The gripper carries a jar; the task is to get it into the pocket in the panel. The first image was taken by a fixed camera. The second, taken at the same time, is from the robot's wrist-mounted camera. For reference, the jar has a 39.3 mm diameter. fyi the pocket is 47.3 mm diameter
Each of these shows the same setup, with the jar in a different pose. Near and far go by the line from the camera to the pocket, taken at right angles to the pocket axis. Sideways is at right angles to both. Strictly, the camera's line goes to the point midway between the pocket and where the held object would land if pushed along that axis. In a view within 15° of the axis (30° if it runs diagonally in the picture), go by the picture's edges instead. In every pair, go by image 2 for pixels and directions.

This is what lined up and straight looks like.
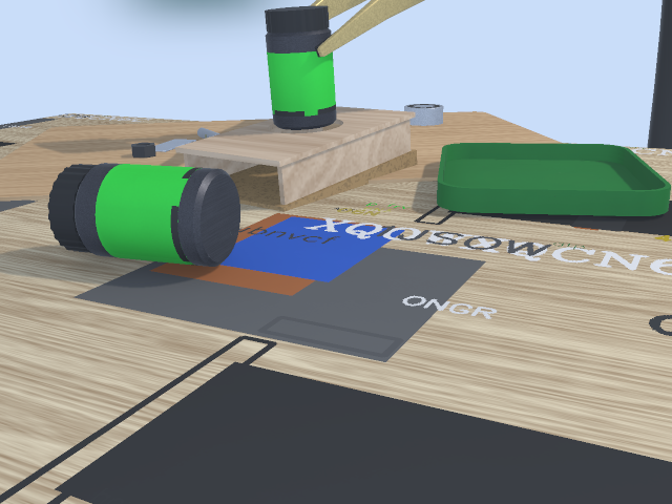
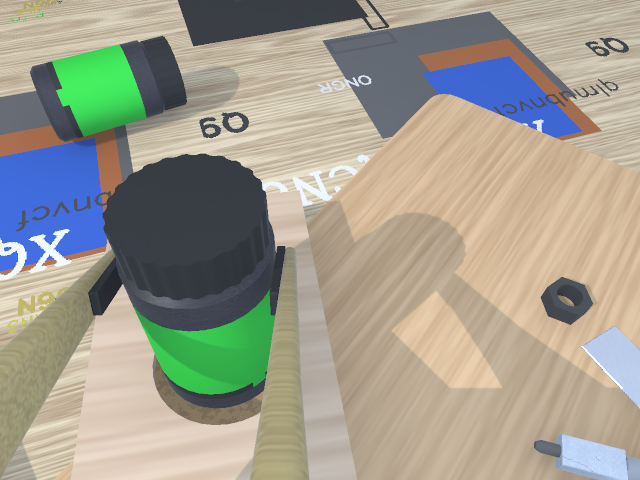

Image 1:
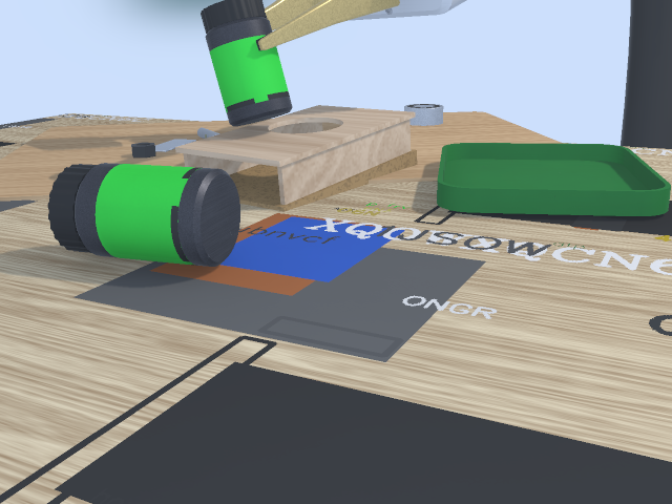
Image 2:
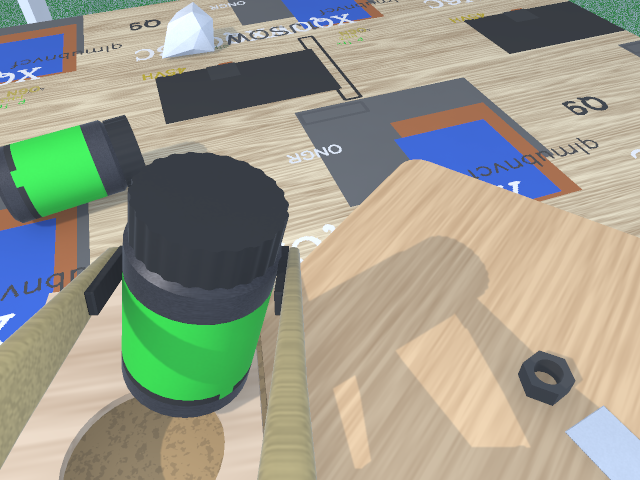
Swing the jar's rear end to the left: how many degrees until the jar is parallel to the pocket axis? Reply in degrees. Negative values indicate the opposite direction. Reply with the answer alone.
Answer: 14

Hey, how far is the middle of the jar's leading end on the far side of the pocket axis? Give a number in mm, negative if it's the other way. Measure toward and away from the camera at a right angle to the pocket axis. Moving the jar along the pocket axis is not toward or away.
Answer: 17.4

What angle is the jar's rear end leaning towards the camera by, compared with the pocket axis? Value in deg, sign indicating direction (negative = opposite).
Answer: 10
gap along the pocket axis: 7.6 mm

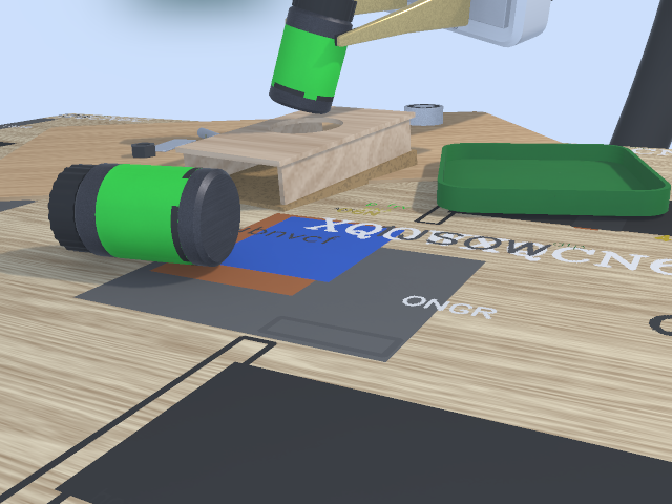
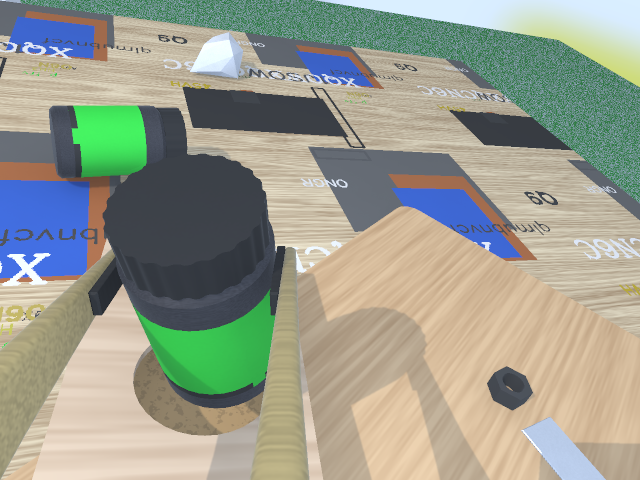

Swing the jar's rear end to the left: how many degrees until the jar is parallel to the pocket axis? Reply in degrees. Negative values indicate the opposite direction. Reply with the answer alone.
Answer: -13

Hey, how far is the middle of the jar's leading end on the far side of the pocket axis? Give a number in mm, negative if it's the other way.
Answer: -0.5

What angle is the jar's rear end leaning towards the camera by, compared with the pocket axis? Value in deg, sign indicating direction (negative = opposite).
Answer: 14
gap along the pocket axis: 11.8 mm
